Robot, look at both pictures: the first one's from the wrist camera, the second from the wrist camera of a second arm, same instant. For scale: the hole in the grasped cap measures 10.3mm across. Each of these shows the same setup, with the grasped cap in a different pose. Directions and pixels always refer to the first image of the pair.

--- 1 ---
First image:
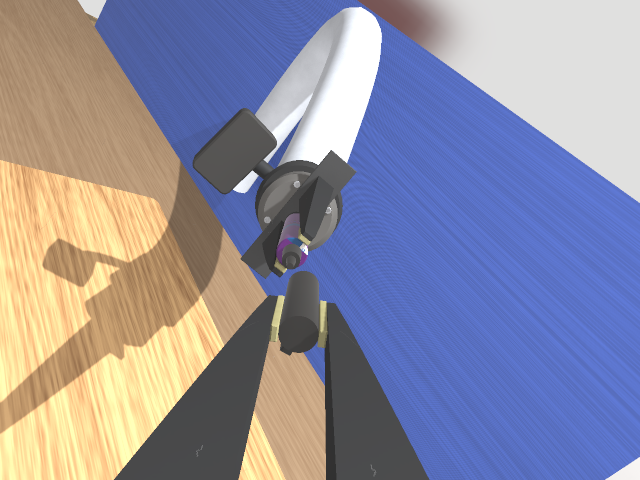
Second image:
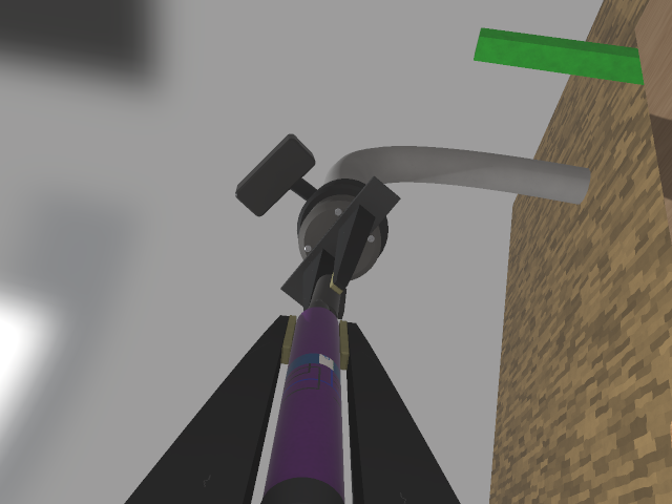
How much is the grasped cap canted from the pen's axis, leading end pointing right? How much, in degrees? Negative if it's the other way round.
1
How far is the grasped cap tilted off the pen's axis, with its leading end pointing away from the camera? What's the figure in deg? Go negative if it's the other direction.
-4
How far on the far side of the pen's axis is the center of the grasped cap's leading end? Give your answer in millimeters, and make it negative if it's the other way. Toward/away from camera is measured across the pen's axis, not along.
6.3
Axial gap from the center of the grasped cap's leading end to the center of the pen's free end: 4.6 mm

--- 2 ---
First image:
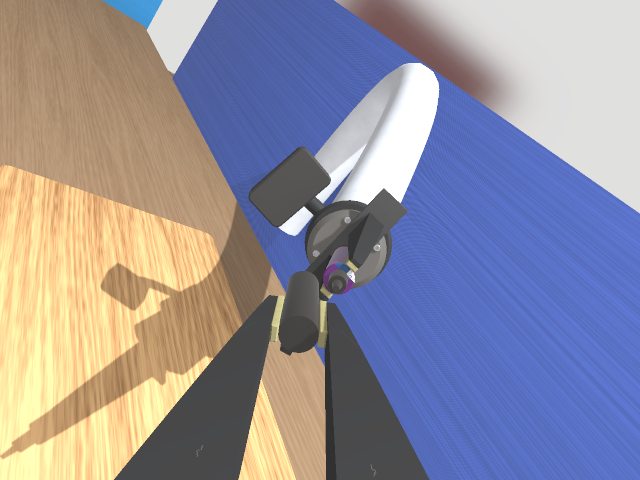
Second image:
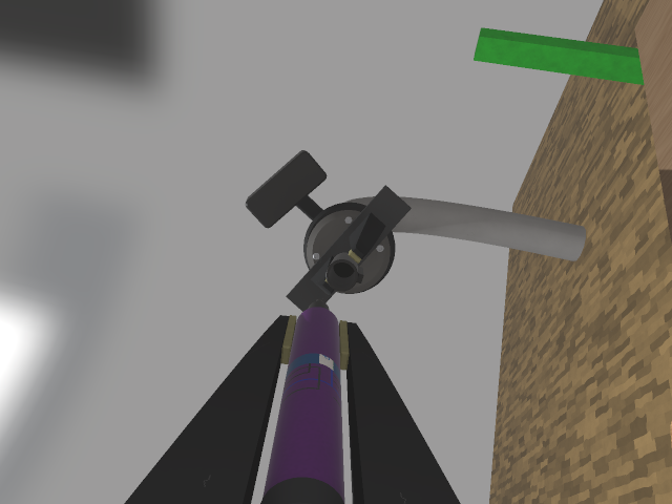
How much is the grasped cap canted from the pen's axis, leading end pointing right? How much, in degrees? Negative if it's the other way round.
-5
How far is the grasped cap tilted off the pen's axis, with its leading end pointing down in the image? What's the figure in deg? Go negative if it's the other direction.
-10
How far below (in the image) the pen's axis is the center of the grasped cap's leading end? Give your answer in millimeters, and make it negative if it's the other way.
-1.8
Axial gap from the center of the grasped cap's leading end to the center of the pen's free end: 3.0 mm

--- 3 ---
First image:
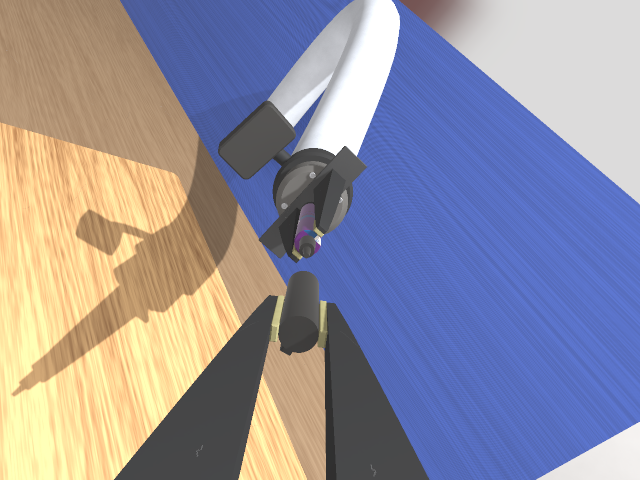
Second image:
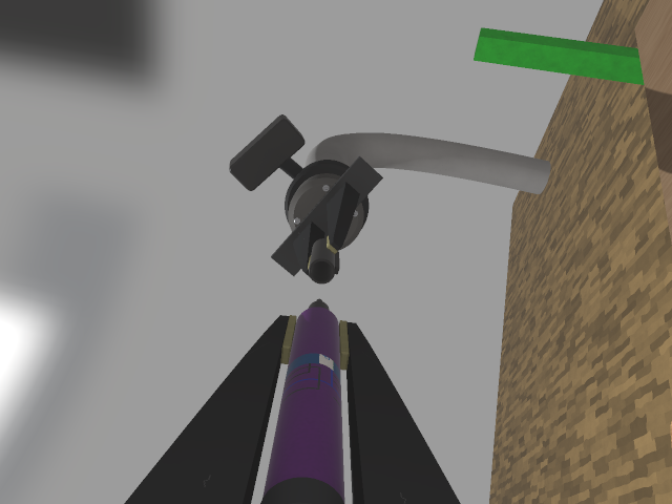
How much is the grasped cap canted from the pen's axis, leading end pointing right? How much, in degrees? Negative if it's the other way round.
0
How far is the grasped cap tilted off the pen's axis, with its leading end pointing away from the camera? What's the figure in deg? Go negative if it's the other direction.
0
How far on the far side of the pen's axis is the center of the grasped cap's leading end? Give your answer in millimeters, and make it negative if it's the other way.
0.0
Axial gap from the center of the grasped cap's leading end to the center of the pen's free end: 41.2 mm
